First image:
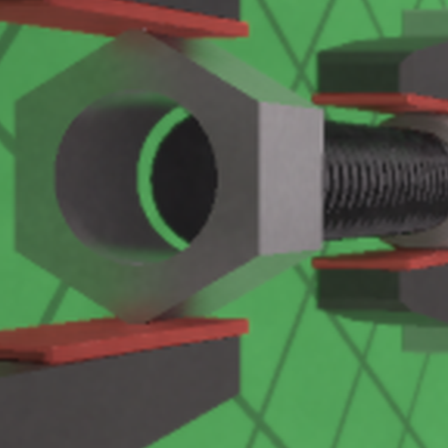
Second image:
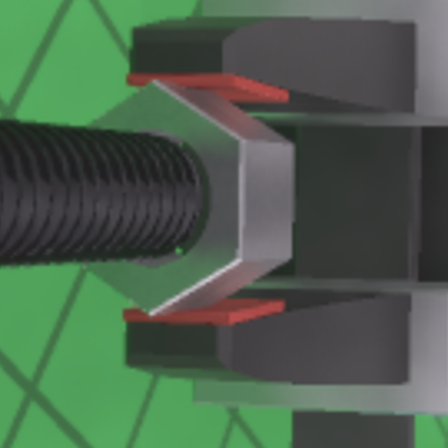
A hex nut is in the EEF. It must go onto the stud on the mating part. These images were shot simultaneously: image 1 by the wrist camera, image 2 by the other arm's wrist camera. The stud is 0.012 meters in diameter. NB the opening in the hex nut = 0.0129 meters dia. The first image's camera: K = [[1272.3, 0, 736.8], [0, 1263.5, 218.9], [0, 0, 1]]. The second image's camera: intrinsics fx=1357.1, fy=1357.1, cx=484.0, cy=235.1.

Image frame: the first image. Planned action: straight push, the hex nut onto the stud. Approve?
Yes. It's lined up and straight, so guide it straight on.
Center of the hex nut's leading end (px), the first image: (211, 178)
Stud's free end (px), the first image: (213, 180)
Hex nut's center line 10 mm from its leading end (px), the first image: (136, 177)
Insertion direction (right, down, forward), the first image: [0.14, -0.03, 0.99]
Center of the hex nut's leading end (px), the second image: (150, 198)
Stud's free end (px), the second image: (150, 196)
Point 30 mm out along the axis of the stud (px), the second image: (296, 199)
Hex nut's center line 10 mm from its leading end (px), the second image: (206, 199)
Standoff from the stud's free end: 0.2 mm
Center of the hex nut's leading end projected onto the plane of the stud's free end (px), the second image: (149, 198)
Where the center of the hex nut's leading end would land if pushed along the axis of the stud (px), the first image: (212, 178)
